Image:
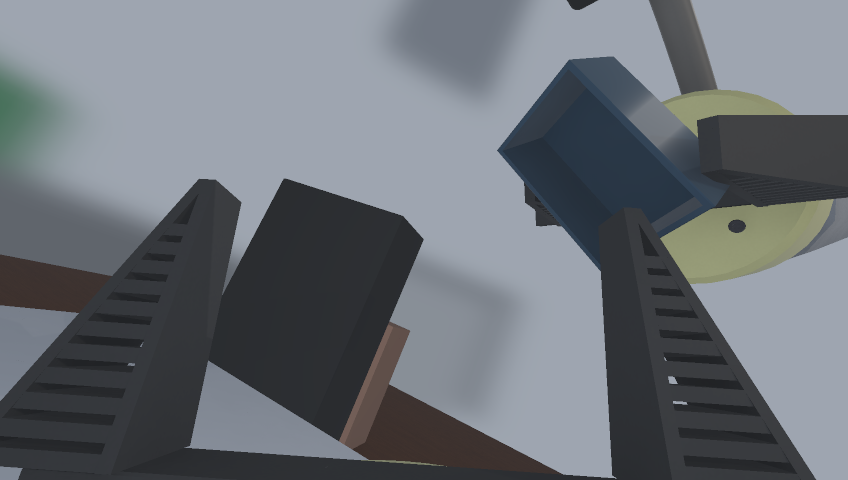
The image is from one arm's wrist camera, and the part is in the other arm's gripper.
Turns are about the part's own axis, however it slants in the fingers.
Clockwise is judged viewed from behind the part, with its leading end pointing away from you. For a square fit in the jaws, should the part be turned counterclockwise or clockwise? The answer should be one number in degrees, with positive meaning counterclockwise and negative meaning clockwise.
29
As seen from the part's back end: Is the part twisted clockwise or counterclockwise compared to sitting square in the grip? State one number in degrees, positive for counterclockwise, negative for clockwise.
-29
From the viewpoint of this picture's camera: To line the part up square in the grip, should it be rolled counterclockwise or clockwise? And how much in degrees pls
29° clockwise
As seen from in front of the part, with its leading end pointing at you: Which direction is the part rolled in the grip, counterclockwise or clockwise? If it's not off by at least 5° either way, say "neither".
Counterclockwise
